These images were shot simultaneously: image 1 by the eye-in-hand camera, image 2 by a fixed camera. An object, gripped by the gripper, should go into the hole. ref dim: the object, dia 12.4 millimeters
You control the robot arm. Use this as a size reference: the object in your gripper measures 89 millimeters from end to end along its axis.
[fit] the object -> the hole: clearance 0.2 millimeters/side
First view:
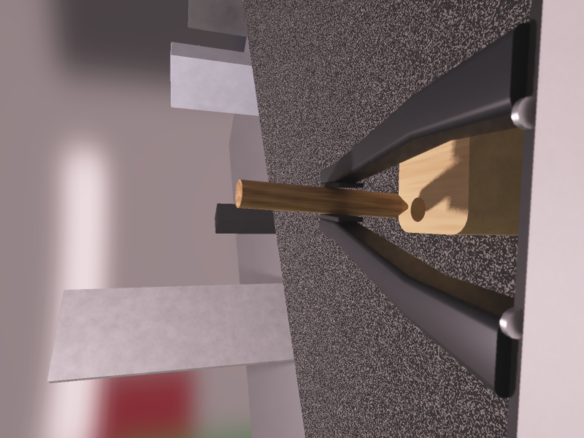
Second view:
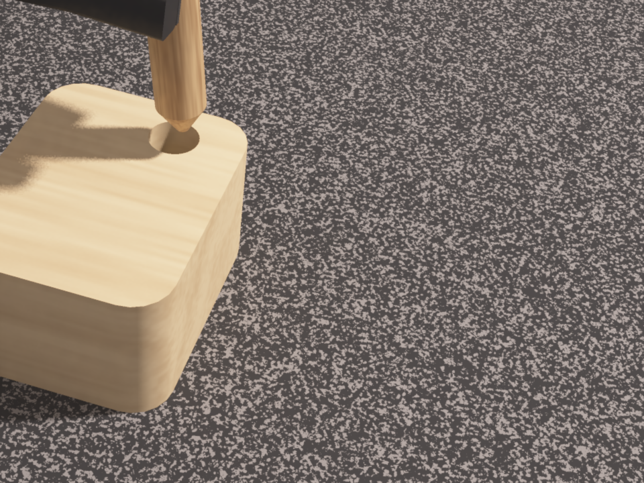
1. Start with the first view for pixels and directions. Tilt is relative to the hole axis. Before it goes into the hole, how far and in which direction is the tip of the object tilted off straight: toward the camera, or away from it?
5° away from the camera
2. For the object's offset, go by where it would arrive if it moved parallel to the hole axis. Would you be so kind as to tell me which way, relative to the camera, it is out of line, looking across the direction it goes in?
Away from the camera
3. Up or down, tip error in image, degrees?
Down 2°
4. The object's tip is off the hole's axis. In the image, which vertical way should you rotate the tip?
Up
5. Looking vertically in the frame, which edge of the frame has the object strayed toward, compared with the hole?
The top edge
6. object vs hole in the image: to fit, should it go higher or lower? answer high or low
low
